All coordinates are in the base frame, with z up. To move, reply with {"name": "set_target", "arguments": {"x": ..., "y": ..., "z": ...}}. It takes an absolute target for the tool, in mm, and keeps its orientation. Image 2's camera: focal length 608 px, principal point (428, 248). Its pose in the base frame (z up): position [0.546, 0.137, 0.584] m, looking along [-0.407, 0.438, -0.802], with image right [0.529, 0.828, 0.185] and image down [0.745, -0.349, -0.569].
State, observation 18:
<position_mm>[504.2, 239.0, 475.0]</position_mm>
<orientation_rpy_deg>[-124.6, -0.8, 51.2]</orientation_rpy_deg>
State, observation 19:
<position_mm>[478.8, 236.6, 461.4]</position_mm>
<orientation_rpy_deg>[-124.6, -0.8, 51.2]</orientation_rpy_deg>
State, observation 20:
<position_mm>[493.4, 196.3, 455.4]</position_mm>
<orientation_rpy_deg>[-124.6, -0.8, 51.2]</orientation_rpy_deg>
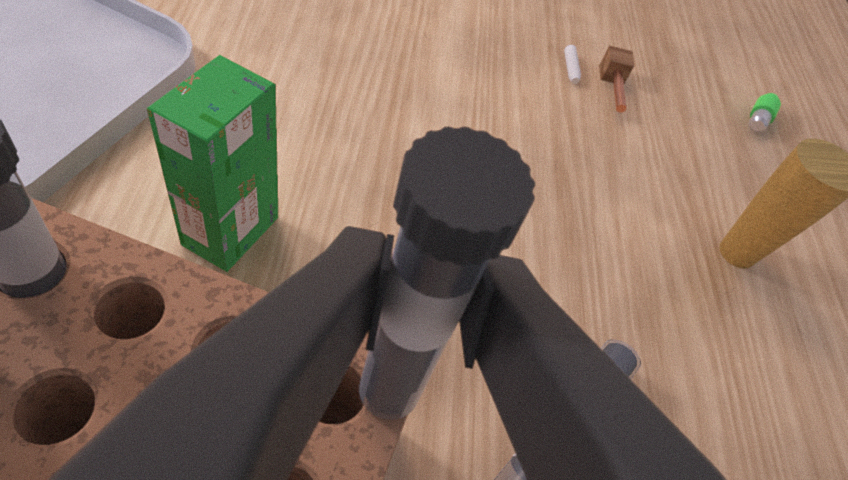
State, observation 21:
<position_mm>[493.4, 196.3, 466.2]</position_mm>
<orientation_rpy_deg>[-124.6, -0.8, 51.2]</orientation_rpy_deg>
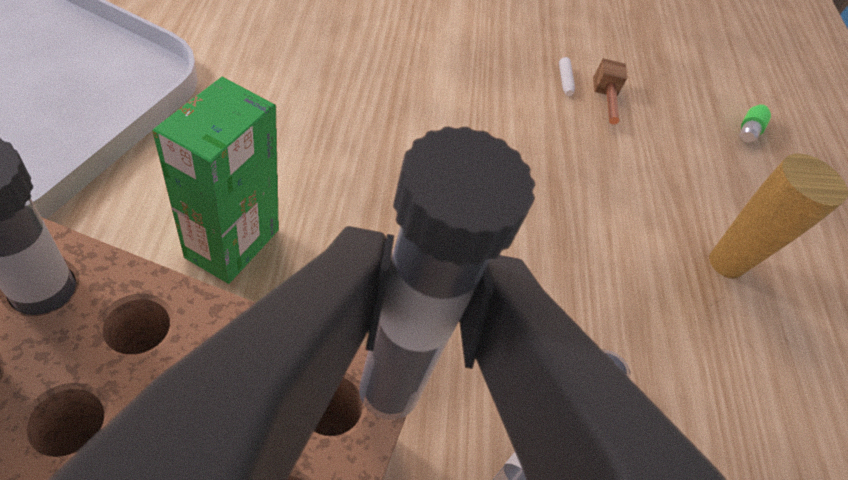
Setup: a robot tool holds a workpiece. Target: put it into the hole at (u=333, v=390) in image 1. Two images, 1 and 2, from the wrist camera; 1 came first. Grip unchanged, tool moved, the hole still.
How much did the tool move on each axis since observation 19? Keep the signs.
[14.6, -40.3, 4.8]
